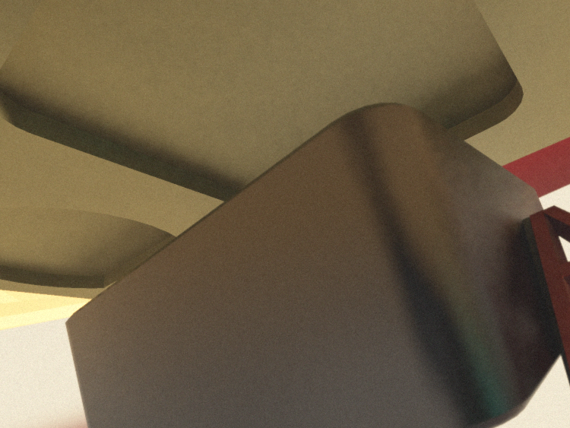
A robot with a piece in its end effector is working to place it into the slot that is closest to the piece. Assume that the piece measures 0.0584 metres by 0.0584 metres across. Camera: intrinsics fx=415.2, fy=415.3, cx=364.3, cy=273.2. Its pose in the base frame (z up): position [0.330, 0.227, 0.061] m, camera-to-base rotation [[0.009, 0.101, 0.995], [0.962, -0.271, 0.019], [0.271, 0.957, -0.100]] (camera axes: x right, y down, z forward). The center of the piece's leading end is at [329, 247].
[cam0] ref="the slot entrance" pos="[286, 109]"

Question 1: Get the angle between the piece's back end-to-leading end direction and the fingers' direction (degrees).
30.8°

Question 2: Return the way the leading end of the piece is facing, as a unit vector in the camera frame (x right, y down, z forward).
[-0.32, -0.93, 0.16]

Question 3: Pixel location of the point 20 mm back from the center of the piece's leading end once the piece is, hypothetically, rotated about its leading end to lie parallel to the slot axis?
[343, 370]

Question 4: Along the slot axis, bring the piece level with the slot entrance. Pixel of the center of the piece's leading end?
[315, 138]

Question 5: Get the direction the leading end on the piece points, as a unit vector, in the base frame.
[0.06, -0.05, -1.00]

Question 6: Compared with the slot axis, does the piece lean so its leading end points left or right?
Left

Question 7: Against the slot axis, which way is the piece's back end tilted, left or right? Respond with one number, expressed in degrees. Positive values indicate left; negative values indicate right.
-11.4

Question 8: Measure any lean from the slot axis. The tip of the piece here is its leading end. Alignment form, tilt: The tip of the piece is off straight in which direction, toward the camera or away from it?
The tip is off straight by 6.4° toward the camera.

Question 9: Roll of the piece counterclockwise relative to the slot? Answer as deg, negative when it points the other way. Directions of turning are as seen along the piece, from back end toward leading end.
0.0

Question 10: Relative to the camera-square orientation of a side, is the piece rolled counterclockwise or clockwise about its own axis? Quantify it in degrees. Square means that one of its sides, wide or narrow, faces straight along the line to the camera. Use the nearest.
Counterclockwise, 35.0°

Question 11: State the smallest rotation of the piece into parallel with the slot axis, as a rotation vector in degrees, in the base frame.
[10, -8, 1]

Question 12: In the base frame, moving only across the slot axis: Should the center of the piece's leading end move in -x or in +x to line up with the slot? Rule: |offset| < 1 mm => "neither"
-x

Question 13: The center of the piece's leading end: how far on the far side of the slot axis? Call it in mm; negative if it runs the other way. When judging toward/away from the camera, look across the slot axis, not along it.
8.1

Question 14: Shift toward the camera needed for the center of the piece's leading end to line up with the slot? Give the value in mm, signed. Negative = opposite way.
8.1

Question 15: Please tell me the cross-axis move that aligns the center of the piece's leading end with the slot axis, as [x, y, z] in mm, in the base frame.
[-8.3, -3.2, -2.1]

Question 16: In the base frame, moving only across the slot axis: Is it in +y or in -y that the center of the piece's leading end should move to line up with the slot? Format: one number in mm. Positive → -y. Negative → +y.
3.2
